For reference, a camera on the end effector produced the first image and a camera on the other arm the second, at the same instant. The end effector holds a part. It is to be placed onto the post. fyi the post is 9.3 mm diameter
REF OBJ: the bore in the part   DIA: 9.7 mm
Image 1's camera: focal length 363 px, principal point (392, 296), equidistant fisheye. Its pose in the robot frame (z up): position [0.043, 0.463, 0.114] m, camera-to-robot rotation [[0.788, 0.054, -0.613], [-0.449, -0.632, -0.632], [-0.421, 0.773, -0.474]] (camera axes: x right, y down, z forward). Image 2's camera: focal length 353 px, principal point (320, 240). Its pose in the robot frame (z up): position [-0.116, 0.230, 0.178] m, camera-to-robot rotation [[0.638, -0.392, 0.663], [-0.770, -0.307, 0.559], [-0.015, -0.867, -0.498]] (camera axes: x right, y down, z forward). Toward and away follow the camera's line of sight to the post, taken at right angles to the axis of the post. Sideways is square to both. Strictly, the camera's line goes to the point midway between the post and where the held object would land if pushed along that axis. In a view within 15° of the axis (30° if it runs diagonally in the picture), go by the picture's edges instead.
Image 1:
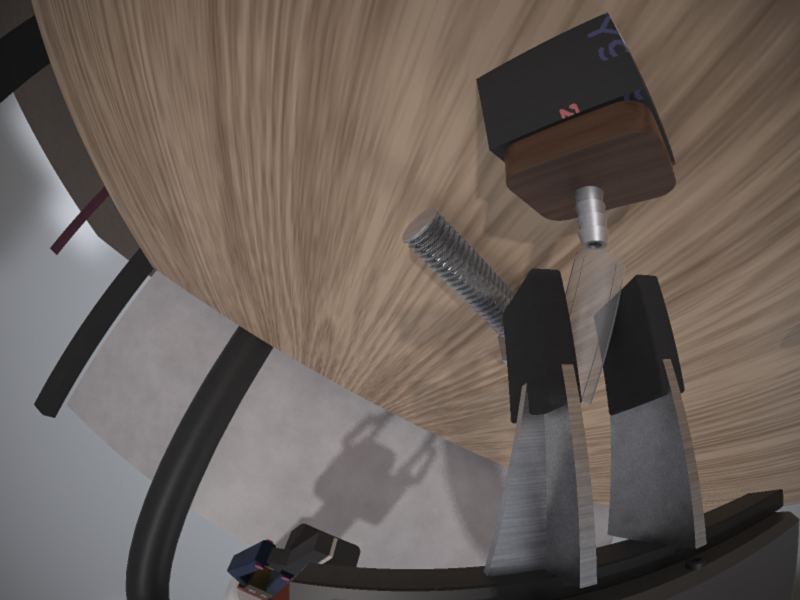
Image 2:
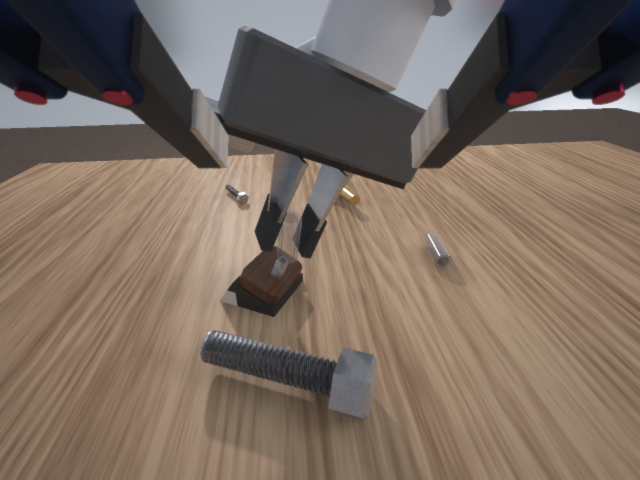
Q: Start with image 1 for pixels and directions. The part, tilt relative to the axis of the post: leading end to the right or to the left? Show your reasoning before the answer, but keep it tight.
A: Leading end at (600, 262)
20 mm back along its center line: (583, 330)
If it were straight, that would be at (603, 334)
The difference has a component of 19.2 px to the left
At about 3.66 px/mm, that's 19.2 / 3.66 = 5.2 mm
Its rear end leans asin(5.2 / 20) = 15° that way, so its leading end points to the right
Answer: Right

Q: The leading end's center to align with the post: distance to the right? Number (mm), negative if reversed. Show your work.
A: Leading end at (600, 262), post at (594, 245)
Gap along the axis ≈ 4.7 mm
Pushed straight on, it lands at (598, 246)
Its miss has a component of 3.9 px to the right
Scale that way ≈ 3.41 px/mm
Offset = 3.9 / 3.41 = 1.1 mm
Answer: -1.1

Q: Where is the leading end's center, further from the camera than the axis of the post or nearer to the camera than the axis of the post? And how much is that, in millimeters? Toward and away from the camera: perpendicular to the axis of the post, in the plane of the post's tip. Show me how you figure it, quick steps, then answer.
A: Image 1: leading end at (600, 262), post at (594, 245)
Image 2: leading end at (287, 256), post at (283, 260)
Let g be the gap along the axis, d the offset away from image 1's camera, and s the offset to the right in image 1
s ≈ 1.1 mm
In image 1 it looks 4.6 mm out along the axis: 0.92 g + 0.38 d = 4.6
In image 2 it looks 1.3 mm across the axis (right is positive): 0.86 d + 0.51 s = 1.3
Solving: g = 4.6 mm, d = 0.9 mm
Answer: 0.9 mm further
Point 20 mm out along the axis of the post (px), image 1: (598, 316)
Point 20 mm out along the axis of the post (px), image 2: (292, 240)
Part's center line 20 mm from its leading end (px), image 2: (288, 237)
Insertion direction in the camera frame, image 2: [-0.38, 0.70, 0.60]
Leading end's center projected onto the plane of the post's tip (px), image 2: (285, 260)

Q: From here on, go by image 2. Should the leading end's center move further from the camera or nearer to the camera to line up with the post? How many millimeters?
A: 0.6 mm nearer

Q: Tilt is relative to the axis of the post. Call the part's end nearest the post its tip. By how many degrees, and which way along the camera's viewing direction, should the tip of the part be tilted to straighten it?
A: 10° toward the camera

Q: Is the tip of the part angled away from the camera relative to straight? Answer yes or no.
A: yes
